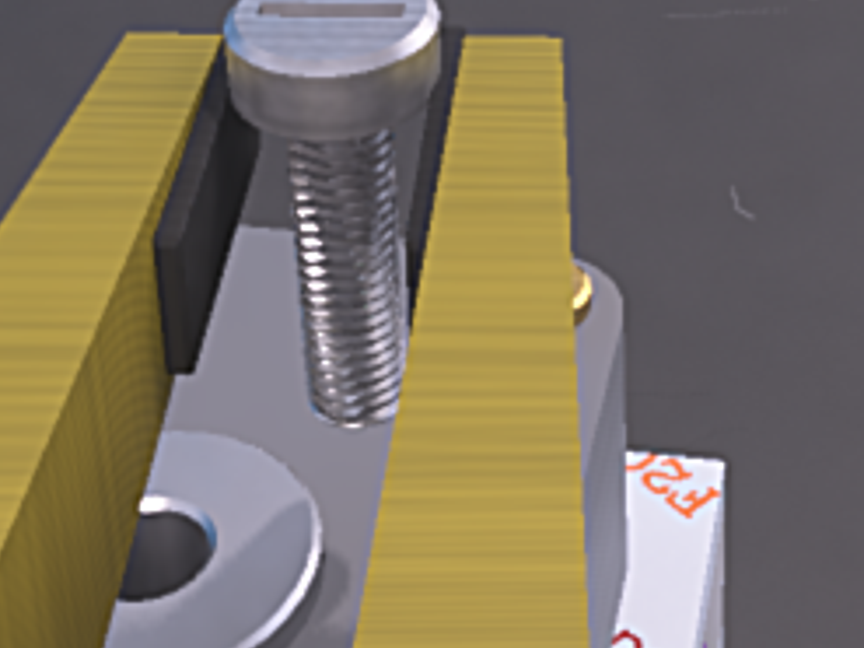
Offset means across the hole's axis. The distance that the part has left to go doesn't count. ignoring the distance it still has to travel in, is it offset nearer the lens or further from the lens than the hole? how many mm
further from the lens, 1.9 mm
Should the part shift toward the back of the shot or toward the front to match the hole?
Toward the front
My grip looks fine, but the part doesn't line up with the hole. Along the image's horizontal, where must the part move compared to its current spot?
To the left of it.
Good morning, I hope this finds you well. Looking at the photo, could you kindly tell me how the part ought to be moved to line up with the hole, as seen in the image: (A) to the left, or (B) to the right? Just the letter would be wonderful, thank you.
A
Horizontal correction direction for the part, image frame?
left
